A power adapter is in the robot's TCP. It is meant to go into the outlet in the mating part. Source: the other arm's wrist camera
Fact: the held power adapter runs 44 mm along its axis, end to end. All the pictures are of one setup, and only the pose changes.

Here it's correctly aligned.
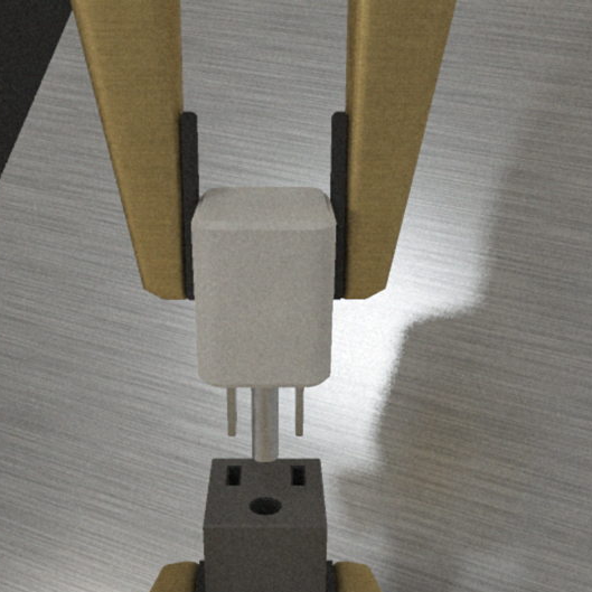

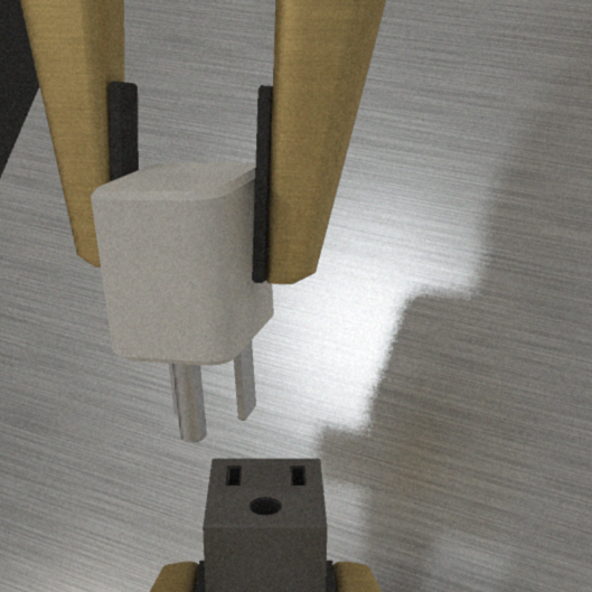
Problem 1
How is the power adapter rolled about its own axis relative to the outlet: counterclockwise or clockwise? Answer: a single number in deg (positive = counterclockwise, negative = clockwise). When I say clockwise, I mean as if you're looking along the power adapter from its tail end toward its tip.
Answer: -16.9
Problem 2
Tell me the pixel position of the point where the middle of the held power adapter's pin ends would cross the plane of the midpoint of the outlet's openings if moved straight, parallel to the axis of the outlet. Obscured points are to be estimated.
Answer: (208, 490)
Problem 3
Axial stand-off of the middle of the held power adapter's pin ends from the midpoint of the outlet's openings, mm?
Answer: 14.5 mm

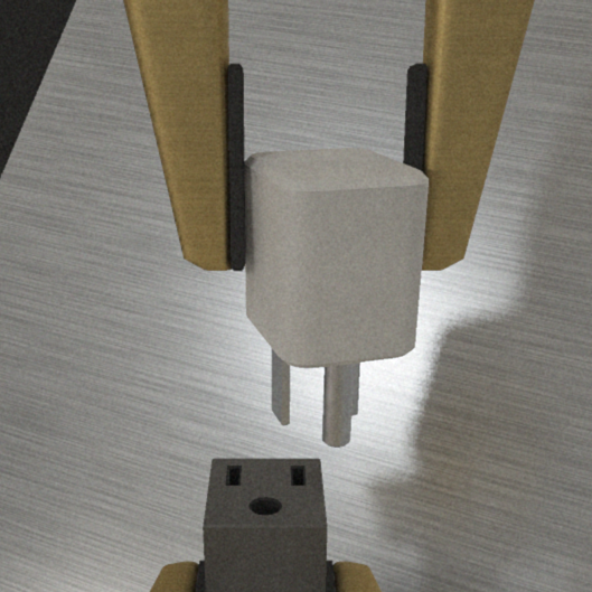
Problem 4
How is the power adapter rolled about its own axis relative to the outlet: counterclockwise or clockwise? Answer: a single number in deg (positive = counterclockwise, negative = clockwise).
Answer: +16.8
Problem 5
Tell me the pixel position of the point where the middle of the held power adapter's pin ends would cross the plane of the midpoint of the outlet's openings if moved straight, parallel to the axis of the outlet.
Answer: (321, 513)
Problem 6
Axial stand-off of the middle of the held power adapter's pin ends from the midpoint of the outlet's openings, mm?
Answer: 17.9 mm

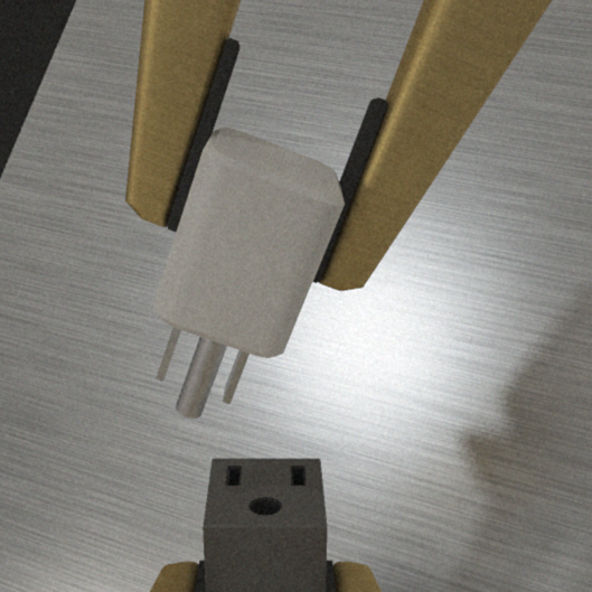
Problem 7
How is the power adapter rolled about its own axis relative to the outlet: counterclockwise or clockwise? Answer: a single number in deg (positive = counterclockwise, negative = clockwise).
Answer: -1.0
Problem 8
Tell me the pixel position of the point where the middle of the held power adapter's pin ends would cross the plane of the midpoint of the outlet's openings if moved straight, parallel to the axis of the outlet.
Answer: (195, 494)
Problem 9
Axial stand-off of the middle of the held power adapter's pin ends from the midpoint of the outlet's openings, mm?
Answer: 20.2 mm

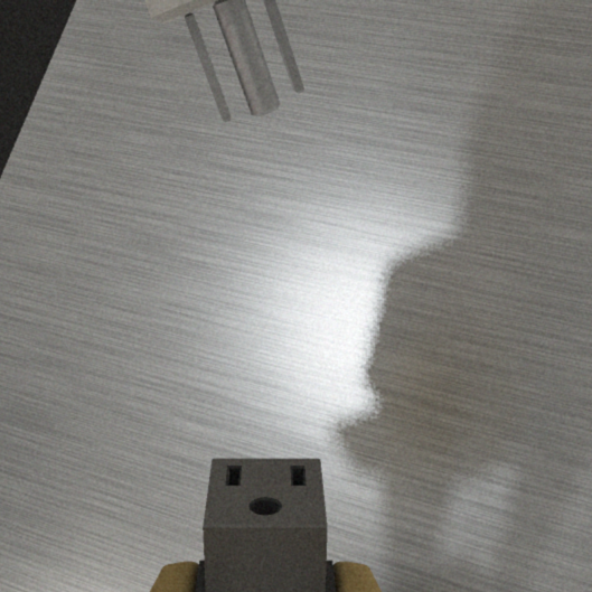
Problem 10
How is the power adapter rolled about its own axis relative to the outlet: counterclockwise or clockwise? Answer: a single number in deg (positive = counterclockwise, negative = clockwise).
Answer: +3.7
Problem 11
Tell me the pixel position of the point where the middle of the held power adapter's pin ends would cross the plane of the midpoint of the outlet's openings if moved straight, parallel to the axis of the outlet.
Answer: (266, 477)
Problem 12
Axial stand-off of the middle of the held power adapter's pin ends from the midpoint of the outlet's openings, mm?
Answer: 68.7 mm

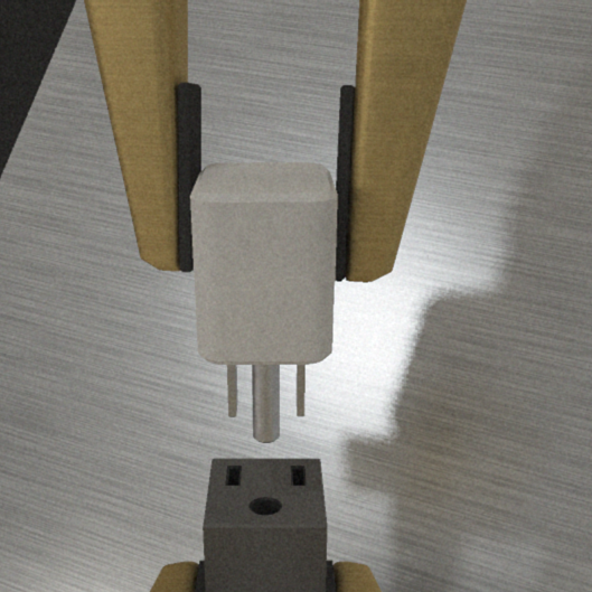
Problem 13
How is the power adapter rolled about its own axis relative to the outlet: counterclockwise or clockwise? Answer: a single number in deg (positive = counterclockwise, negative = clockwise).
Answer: 0.0
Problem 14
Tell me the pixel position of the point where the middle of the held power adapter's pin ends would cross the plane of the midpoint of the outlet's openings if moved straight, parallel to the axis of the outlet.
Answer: (266, 489)
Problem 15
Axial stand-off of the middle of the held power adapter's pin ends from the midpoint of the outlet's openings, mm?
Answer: 14.4 mm

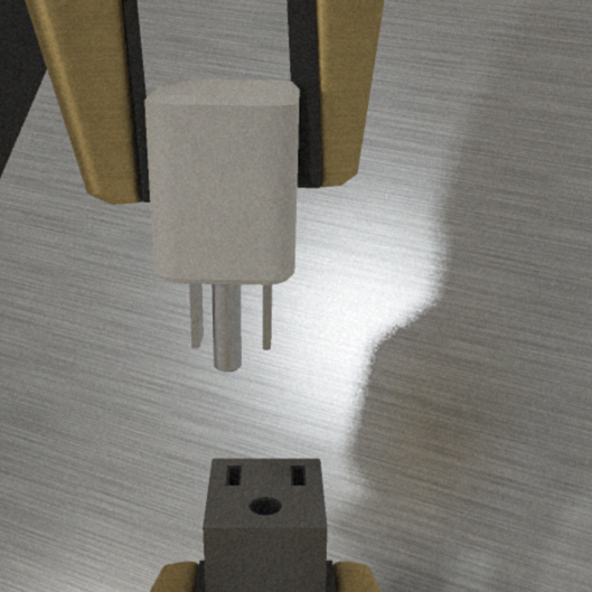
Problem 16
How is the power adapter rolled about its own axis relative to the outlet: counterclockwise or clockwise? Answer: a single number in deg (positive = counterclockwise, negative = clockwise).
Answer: -1.7
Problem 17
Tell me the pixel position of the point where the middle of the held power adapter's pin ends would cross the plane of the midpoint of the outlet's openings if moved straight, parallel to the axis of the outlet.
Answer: (233, 489)
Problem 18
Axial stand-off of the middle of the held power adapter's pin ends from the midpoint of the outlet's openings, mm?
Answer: 27.9 mm

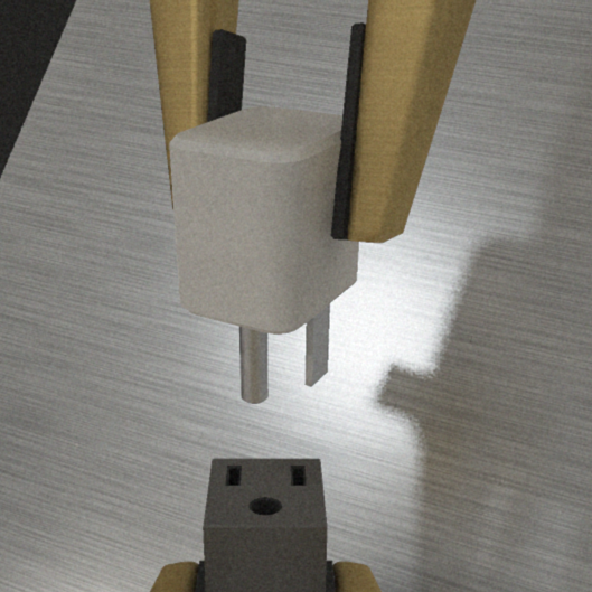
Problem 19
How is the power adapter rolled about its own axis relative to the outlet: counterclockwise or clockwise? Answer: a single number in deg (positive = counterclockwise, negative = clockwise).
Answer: -29.9
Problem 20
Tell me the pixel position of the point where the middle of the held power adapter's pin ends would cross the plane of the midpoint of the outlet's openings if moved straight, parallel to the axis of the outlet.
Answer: (271, 493)
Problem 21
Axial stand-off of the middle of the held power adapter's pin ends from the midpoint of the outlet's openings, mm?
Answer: 22.8 mm
